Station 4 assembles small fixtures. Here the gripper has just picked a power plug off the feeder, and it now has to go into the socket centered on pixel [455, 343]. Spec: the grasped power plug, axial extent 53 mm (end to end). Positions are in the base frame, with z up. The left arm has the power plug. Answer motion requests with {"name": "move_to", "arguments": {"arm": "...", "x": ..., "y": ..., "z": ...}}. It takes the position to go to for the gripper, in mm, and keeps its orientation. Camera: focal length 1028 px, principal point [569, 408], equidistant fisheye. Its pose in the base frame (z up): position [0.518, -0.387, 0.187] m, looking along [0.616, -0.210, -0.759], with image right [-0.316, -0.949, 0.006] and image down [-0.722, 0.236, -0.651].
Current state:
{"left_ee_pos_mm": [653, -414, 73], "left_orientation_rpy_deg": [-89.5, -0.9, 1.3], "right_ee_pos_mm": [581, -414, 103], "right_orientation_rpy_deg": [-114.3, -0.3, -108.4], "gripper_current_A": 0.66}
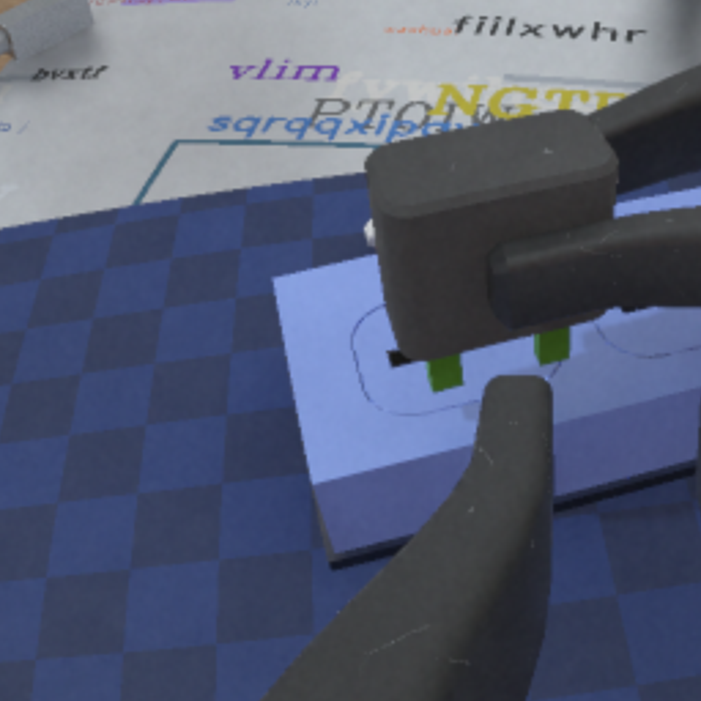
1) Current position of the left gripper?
[653, -414, 73]
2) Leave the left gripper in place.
{"name": "move_to", "arguments": {"arm": "left", "x": 653, "y": -414, "z": 73}}
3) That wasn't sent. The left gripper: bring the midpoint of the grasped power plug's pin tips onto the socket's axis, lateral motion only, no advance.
{"name": "move_to", "arguments": {"arm": "left", "x": 671, "y": -409, "z": 73}}
